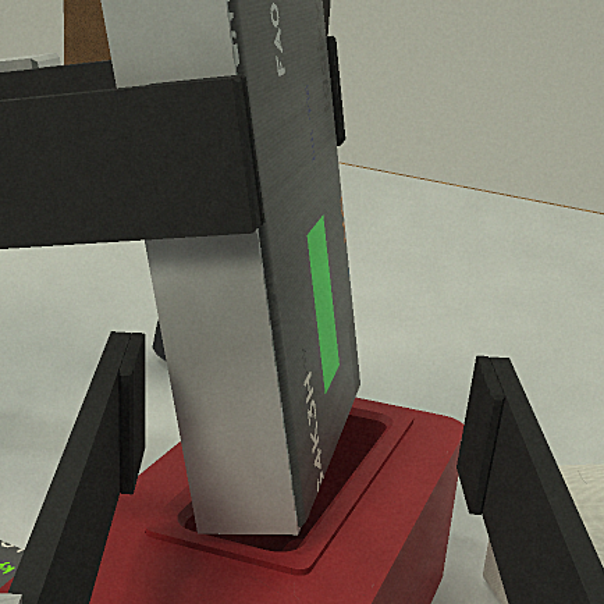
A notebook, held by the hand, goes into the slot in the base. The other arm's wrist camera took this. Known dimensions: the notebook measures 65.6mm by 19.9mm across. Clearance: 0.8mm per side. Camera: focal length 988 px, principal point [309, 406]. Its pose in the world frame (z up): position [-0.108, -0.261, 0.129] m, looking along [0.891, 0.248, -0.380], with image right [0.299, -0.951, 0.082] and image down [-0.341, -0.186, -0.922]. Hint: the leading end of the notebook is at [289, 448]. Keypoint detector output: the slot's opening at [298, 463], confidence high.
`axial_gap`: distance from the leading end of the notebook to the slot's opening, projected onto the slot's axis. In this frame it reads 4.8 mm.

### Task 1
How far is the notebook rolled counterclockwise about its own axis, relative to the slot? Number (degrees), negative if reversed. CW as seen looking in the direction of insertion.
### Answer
7.9
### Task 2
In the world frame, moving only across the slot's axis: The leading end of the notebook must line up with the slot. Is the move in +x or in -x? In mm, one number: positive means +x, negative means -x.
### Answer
3.8
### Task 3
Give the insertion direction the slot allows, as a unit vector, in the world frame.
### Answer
[0.00, 0.00, -1.00]
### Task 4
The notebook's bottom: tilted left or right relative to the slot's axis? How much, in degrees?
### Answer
11.1° right
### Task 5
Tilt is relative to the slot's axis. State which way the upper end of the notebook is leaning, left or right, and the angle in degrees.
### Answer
Left, 11.1 degrees
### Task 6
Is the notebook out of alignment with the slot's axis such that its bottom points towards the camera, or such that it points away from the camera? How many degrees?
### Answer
1.2° away
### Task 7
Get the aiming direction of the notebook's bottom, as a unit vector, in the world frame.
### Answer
[0.07, -0.18, -0.98]
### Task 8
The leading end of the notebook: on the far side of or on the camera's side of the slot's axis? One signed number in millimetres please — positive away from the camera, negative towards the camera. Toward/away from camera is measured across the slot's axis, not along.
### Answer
-3.3
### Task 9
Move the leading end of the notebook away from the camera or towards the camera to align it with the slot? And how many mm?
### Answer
3.3 mm away
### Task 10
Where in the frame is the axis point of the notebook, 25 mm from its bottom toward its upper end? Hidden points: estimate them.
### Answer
[273, 330]
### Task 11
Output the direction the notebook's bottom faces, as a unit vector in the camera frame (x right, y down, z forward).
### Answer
[0.11, 0.91, 0.39]
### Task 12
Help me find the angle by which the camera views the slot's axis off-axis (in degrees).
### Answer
64.3
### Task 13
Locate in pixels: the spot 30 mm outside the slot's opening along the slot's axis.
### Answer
[310, 324]
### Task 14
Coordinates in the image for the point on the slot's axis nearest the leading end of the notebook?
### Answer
[300, 442]
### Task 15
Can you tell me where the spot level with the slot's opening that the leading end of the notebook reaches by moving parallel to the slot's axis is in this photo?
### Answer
[287, 469]
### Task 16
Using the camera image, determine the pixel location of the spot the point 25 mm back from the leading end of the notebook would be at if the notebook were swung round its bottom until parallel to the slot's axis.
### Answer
[298, 329]
